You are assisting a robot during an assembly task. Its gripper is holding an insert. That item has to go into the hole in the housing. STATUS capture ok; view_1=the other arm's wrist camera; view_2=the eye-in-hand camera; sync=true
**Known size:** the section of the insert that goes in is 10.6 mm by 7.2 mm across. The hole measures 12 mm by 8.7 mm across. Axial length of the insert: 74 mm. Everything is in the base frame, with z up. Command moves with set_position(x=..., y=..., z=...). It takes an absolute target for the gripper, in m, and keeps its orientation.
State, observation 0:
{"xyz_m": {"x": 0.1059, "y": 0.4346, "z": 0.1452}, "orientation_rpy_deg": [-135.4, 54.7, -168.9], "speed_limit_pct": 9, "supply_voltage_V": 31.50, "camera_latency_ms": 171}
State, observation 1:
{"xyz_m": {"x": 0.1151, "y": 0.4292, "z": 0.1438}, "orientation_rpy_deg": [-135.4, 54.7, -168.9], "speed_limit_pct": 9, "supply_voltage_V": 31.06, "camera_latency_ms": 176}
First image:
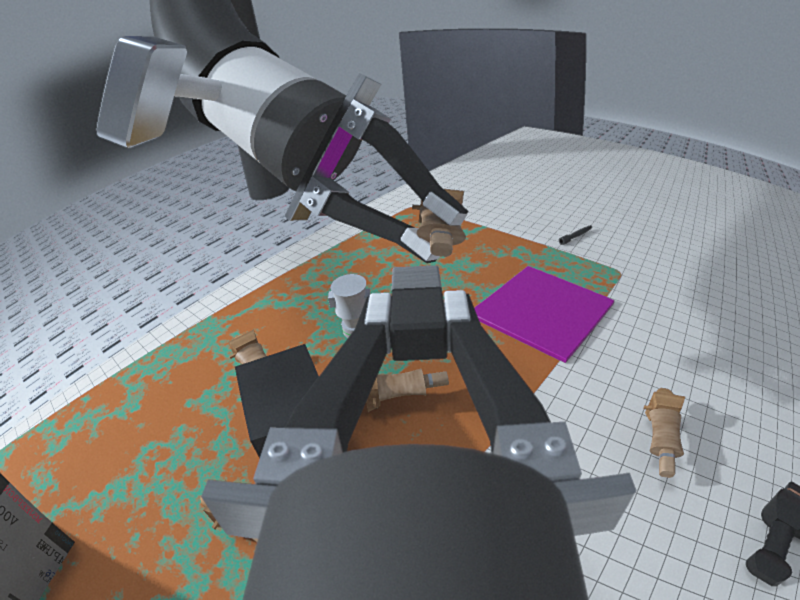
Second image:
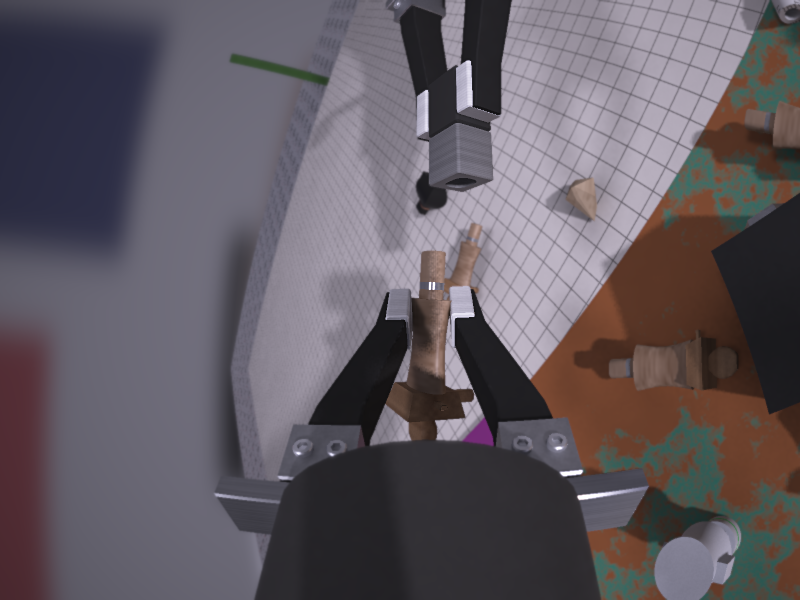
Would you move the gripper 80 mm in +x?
set_position(x=0.1951, y=0.4292, z=0.1438)
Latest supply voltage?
31.06 V
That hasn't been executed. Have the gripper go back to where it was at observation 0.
set_position(x=0.1059, y=0.4346, z=0.1452)
